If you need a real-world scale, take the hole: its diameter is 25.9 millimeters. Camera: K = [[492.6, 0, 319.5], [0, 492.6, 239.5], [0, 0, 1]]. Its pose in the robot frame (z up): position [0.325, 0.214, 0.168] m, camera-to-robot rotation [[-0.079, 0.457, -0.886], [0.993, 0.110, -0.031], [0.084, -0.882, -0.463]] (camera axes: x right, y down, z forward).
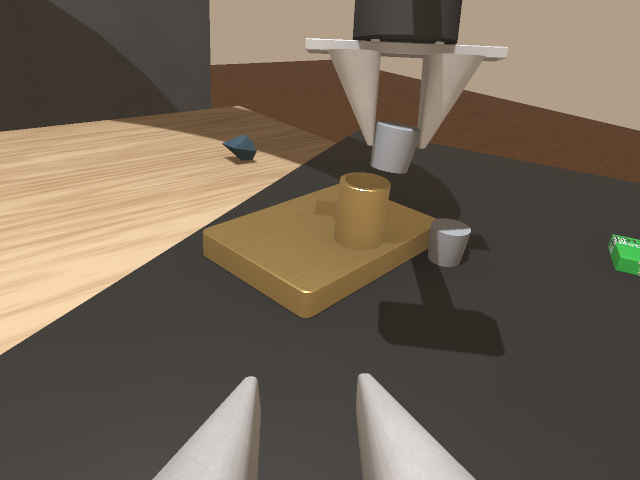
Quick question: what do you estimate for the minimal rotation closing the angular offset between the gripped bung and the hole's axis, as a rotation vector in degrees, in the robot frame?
[4, 6, 0]
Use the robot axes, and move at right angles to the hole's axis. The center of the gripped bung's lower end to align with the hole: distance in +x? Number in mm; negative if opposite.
-4
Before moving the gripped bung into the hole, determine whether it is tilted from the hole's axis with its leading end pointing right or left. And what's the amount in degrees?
Left, 4°
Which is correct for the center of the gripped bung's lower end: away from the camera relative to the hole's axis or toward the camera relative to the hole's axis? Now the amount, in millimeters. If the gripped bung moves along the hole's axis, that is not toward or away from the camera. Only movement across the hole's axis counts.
Toward, 4 mm
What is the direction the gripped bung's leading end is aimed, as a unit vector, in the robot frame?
[0.11, -0.08, -0.99]
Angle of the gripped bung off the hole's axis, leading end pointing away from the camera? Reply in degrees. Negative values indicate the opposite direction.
-7
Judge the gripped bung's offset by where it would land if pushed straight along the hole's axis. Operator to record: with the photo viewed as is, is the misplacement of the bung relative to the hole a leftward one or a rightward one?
Rightward
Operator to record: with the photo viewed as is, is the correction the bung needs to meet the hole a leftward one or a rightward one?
Leftward
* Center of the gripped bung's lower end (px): [388, 168]
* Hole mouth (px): [365, 180]
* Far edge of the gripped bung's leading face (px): [388, 164]
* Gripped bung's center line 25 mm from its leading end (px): [397, 127]
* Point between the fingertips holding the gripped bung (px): [395, 146]
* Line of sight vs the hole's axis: 70°
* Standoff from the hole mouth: 12 mm
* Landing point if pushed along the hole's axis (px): [385, 185]
